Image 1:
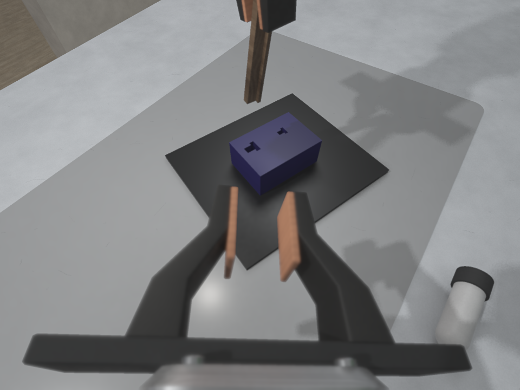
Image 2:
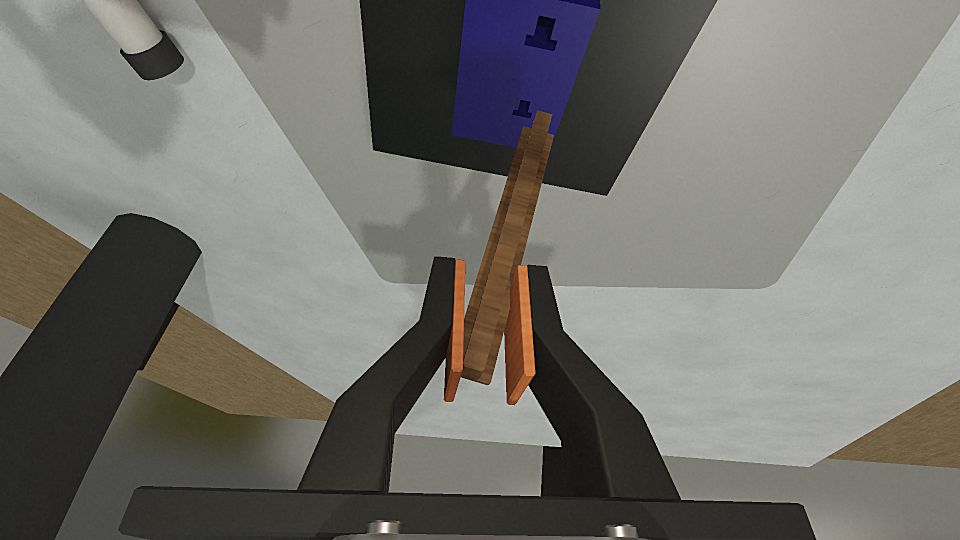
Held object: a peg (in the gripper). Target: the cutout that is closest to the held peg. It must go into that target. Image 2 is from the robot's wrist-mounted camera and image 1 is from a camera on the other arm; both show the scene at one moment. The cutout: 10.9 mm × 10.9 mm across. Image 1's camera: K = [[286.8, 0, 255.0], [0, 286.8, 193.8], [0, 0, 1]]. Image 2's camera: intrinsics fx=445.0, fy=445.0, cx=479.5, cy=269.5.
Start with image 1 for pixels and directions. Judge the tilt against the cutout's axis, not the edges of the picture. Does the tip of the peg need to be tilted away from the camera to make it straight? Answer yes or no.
no
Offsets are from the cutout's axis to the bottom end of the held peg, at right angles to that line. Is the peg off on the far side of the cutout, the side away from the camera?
Yes
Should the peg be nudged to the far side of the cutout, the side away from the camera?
No
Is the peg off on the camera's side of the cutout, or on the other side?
the other side
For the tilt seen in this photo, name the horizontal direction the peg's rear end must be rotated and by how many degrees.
Left, 7°
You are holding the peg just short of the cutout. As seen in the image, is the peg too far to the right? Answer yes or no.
Yes
